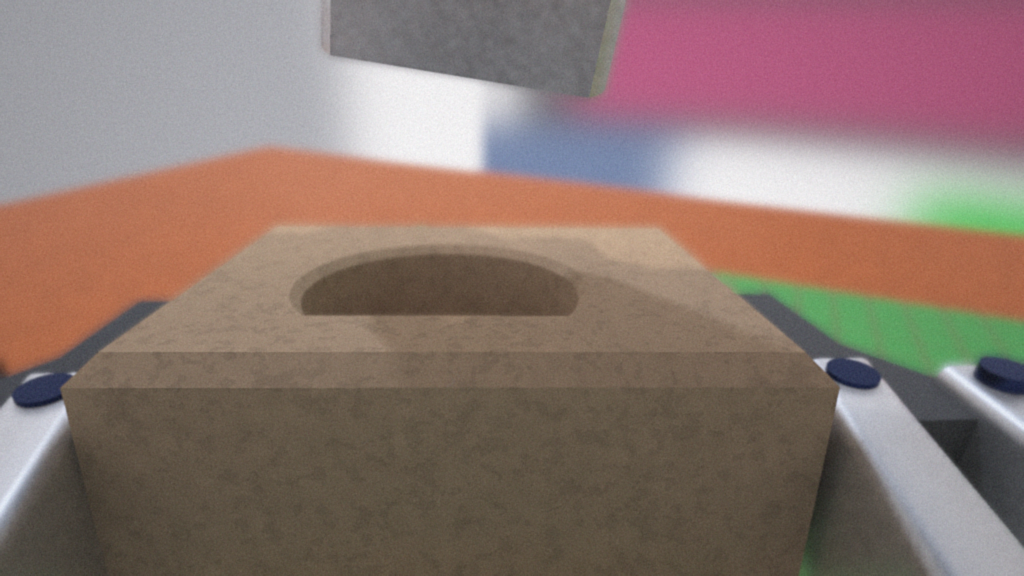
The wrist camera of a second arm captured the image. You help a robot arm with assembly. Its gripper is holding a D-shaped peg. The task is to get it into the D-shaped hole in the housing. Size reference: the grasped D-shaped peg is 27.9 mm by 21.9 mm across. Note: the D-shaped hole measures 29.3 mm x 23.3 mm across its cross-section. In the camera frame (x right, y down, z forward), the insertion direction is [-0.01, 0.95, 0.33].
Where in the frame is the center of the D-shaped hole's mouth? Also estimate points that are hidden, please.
(442, 282)
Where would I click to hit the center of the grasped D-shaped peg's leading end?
(466, 61)
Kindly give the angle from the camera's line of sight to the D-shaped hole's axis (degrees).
71
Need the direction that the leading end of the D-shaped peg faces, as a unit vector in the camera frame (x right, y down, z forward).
[-0.15, 0.85, 0.50]
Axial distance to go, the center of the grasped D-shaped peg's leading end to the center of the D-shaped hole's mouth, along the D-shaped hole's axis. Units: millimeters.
22.3 mm
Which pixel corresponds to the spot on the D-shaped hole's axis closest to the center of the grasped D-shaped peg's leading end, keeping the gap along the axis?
(438, 60)
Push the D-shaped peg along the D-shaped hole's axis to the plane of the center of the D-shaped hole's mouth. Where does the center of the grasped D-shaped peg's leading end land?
(467, 276)
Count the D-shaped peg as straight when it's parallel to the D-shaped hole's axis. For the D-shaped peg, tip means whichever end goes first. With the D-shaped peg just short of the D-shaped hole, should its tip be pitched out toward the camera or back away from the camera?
Out toward the camera
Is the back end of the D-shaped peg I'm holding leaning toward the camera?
Yes.
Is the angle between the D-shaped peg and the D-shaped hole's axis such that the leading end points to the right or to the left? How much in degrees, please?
7° left
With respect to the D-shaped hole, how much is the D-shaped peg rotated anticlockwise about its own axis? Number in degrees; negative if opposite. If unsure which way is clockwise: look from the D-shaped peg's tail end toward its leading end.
-1
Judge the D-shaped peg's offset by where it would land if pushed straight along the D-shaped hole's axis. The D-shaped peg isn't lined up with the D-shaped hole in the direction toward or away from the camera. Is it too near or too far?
Too far
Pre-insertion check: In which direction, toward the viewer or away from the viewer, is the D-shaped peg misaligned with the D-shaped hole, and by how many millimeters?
Away from the viewer, 1.9 mm
